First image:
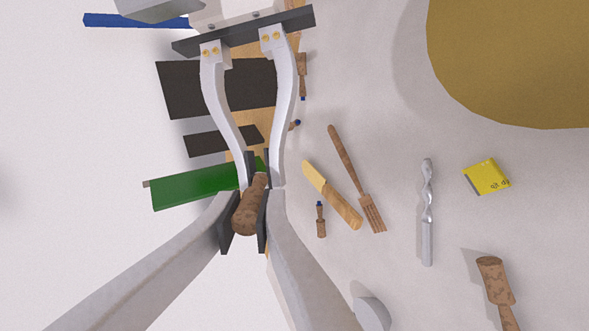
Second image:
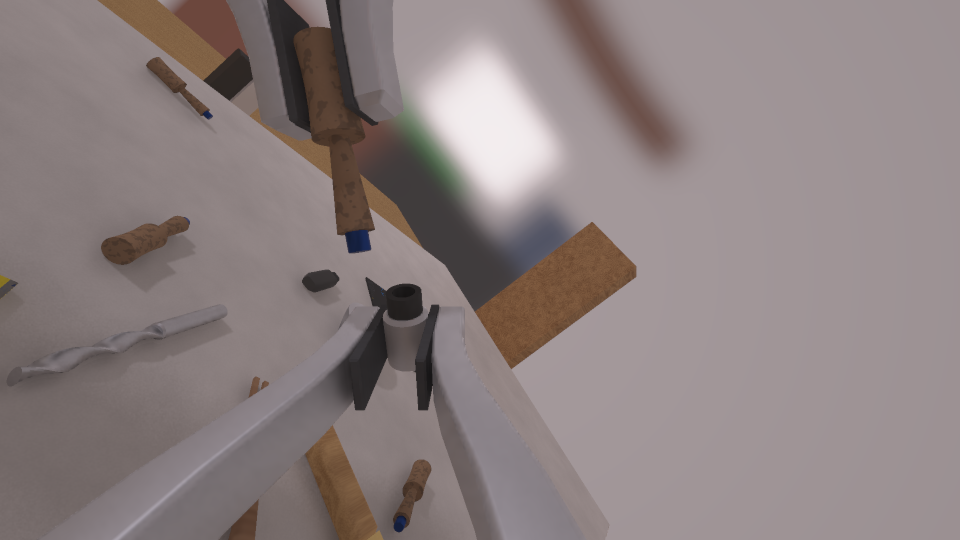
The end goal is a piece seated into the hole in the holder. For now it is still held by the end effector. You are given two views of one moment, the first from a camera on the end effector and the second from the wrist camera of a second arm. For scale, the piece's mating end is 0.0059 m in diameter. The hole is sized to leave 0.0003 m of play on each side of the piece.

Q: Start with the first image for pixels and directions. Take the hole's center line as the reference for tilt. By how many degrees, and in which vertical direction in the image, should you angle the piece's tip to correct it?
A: 22° down
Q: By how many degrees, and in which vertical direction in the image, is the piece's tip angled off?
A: 22° up
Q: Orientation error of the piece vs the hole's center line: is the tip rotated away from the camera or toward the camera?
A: Away
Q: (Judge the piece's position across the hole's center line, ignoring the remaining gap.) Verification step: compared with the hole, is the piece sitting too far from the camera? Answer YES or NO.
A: NO
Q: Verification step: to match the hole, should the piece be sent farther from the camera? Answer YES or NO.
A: YES
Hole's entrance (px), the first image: [254, 180]
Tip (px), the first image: [261, 176]
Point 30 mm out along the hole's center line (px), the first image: [234, 180]
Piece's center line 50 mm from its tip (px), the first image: [247, 217]
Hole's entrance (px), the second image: [403, 291]
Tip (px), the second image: [360, 251]
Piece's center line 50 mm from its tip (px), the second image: [324, 60]
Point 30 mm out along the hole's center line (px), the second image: [393, 184]
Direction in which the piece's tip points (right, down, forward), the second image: [0.17, 0.98, 0.03]
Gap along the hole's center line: 12.6 mm
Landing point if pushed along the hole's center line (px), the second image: [366, 293]
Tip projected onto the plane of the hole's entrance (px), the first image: [268, 177]
